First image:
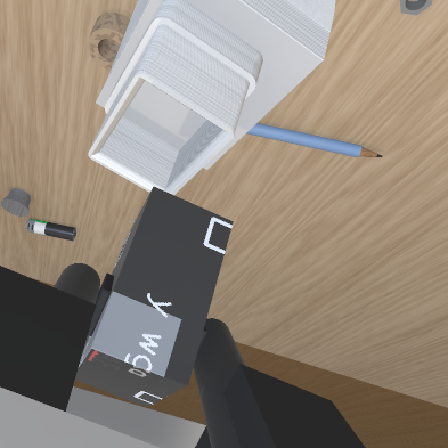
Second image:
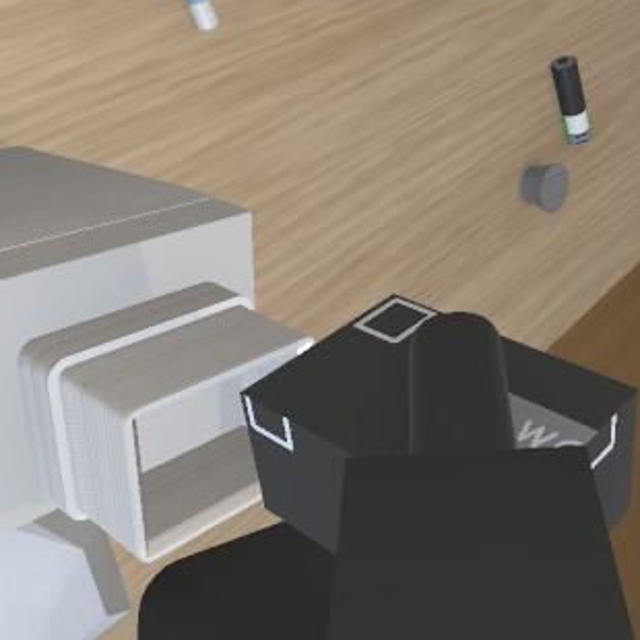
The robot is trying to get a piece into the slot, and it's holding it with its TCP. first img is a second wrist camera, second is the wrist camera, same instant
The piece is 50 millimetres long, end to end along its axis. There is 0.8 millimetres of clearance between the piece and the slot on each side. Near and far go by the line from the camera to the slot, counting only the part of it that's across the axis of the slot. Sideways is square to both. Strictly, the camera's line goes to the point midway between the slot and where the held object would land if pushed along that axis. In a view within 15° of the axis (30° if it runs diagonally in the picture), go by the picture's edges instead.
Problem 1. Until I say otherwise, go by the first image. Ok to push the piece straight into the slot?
Not yet. Turn the piece 10° clockwise, as seen from its back end. Shift the piece 15.3 mm to the left and 10.0 mm toward the viewer. Then push it straight in.
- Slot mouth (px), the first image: (154, 146)
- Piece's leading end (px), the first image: (173, 232)
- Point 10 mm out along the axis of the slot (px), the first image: (145, 169)
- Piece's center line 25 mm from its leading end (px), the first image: (150, 300)
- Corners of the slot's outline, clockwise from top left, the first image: (143, 85), (221, 134), (163, 193), (97, 156)
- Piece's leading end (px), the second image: (330, 397)
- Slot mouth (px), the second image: (232, 444)
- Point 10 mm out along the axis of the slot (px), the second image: (266, 465)
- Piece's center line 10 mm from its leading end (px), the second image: (370, 417)
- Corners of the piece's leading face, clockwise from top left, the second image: (238, 391), (392, 293), (403, 401), (264, 507)
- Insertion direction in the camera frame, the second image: [-0.75, -0.30, 0.58]
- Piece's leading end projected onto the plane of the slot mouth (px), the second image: (252, 357)
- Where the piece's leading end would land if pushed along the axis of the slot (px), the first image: (191, 181)
